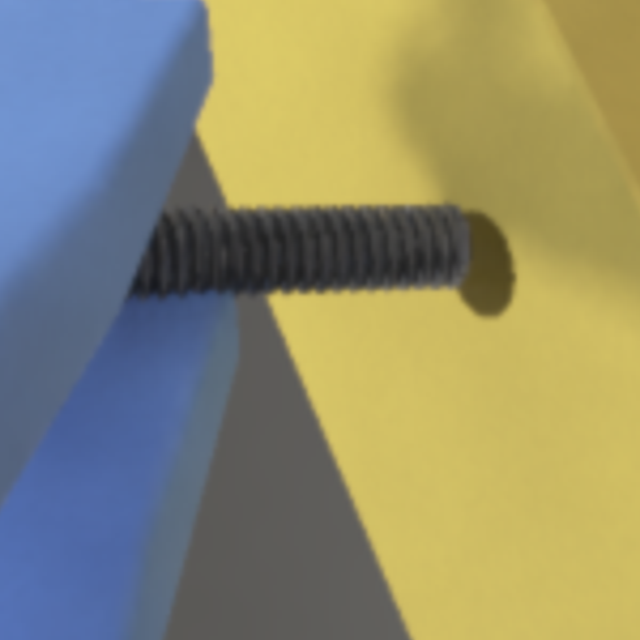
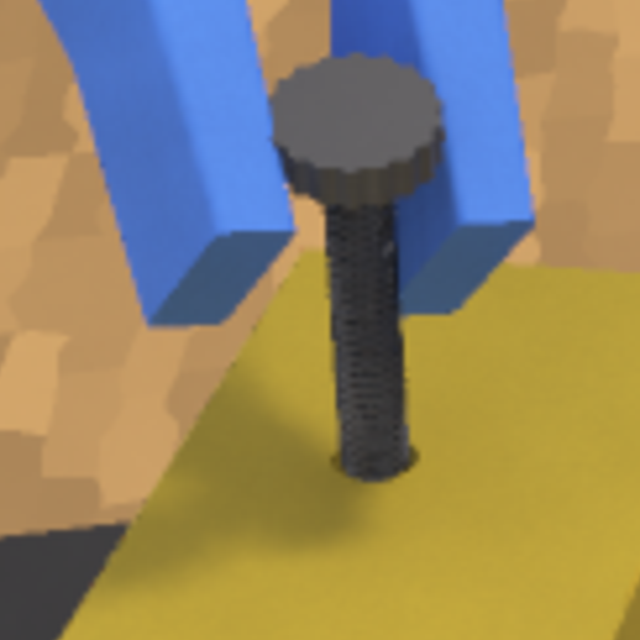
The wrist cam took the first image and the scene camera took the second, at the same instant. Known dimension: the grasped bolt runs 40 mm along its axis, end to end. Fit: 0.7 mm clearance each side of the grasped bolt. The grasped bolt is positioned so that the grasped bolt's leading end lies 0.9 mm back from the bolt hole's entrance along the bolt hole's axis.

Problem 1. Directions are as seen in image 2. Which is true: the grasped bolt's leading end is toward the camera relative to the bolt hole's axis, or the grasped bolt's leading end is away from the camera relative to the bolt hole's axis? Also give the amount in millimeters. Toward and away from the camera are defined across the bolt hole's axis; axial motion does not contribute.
Toward, 2.0 mm
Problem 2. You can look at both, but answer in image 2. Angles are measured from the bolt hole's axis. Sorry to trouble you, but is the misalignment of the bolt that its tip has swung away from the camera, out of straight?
Yes
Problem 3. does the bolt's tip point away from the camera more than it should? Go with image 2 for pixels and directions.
yes
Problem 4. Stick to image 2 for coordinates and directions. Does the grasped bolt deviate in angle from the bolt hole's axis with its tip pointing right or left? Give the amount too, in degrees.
0°
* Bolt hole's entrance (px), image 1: (480, 264)
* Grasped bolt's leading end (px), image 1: (454, 246)
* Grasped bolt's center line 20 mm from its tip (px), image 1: (171, 253)
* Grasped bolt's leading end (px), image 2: (374, 460)
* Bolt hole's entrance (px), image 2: (375, 458)
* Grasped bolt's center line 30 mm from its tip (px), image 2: (359, 202)
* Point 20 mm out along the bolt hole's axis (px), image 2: (360, 251)
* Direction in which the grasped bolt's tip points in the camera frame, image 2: [-0.07, 0.70, 0.71]
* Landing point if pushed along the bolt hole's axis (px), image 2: (375, 469)
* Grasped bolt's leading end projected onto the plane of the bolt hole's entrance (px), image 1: (465, 243)
